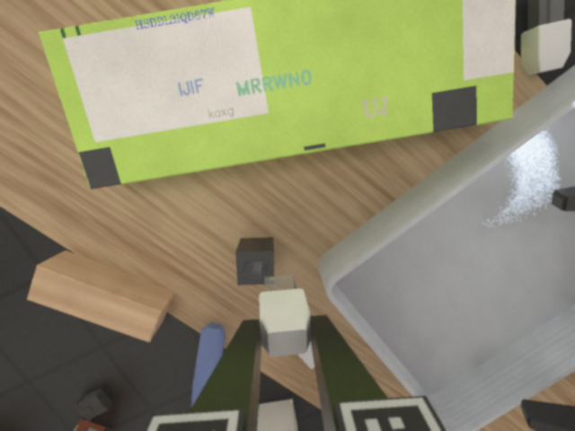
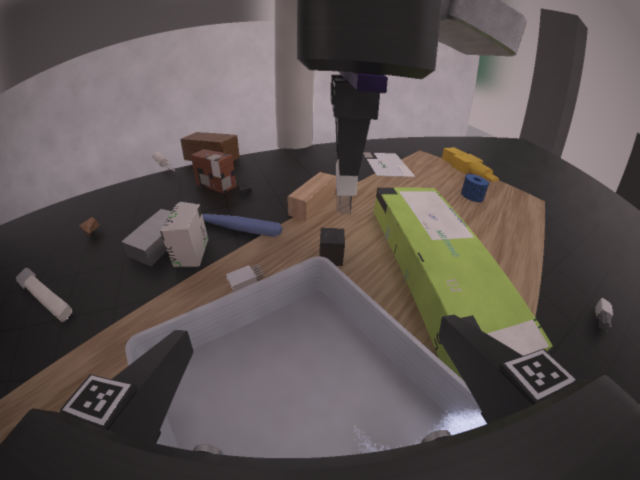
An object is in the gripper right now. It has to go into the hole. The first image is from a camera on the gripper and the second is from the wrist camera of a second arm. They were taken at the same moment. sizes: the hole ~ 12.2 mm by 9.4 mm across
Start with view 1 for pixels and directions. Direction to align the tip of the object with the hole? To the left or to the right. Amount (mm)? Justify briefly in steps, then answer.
Tip at [279, 283], hole at [255, 268]
Gap along the axis ≈ 29.9 mm
Pushed straight in, it lands at [278, 255]
Its miss has a component of 22.4 px to the right
Scale that way ≈ 2.0 px/mm
Offset = 22.4 / 2.0 = 11.2 mm
Answer: 11.2 mm left
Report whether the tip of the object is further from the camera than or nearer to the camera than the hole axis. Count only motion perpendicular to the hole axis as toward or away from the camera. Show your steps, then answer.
View 1: tip at [279, 283], hole at [255, 268]
View 2: tip at [345, 209], hole at [332, 235]
Let g be the gap along the axis, d the offset away from view 1's camera, and s the offset to the right in view 1
s ≈ 11.2 mm
In view 1 it looks 4.4 mm out along the axis: 0.41 g + 0.91 d - 0.08 s = 4.4
In view 2 it looks 17.0 mm out along the axis: 0.8 g + 0.04 d - 0.6 s = 17.0
Solving: g = 30.0 mm, d = -7.7 mm
Answer: nearer
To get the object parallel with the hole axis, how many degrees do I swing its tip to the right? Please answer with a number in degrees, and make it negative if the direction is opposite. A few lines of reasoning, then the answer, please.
Tip at [279, 283]
30 mm back along its center line: [286, 331]
If it were straight, that would be at [280, 328]
The difference has a component of 5.9 px to the right
At about 3.28 px/mm, that's 5.9 / 3.28 = 1.8 mm
Its back end leans asin(1.8 / 30) = 3° that way, so its tip points to the left
Answer: 3
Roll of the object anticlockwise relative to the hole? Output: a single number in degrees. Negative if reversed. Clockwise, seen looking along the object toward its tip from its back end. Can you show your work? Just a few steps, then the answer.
Across its tip, its midline runs from [264, 284] to [293, 281]
Matched to the hole, that would run from [264, 283] to [293, 282]
So it's rolled about 2° anticlockwise
Answer: 2
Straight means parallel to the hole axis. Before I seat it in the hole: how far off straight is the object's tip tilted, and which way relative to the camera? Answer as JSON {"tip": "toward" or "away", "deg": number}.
{"tip": "toward", "deg": 2}
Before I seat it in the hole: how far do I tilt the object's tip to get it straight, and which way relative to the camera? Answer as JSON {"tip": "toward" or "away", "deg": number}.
{"tip": "away", "deg": 2}
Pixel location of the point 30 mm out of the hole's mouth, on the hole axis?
[250, 299]
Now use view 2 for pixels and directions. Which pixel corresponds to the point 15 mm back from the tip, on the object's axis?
[345, 189]
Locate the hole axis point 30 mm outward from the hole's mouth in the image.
[334, 199]
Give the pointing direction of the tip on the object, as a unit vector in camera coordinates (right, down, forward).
[0.02, 0.76, 0.65]
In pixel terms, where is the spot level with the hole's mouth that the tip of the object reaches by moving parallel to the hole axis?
[341, 245]
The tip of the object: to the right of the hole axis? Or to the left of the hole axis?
right
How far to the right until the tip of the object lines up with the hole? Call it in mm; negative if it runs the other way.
-7.3
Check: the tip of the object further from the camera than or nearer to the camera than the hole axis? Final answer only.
nearer
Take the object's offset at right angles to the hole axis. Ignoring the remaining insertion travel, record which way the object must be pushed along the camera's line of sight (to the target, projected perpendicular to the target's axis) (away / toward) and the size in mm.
Away, 11.5 mm
